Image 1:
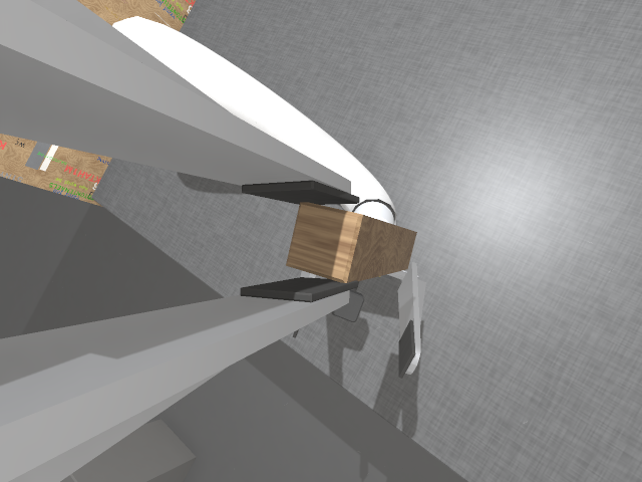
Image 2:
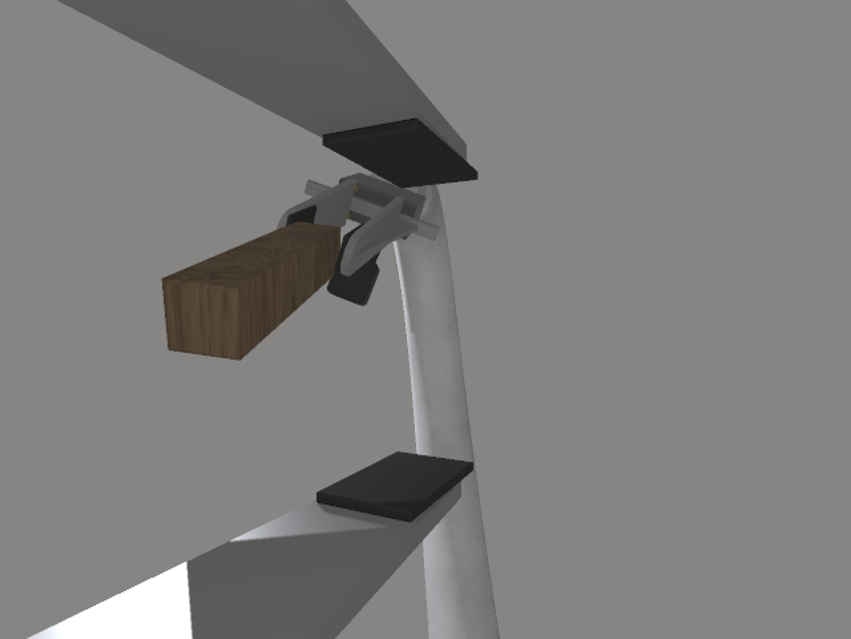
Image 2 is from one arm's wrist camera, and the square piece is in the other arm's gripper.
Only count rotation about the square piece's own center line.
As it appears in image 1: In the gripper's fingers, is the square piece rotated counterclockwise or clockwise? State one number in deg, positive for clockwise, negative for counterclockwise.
+13

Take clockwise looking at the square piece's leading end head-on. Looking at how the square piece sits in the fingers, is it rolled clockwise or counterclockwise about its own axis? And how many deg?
Counterclockwise, 13°

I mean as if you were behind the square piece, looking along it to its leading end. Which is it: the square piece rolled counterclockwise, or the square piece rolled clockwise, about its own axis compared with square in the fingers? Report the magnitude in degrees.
Clockwise, 13°

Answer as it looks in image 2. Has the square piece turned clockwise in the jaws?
No
